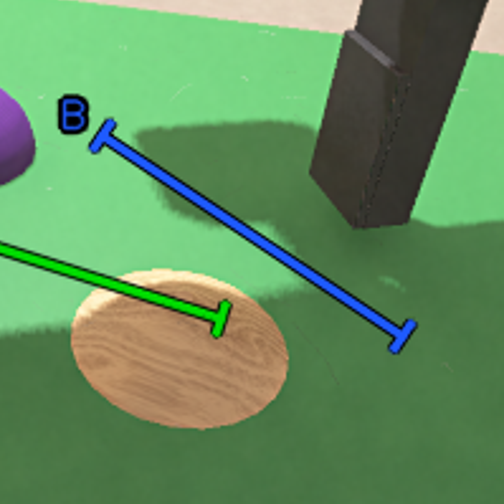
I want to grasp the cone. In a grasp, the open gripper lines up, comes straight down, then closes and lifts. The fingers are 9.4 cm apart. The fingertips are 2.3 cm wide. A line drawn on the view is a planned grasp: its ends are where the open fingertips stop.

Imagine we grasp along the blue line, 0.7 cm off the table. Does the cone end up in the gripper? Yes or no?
No
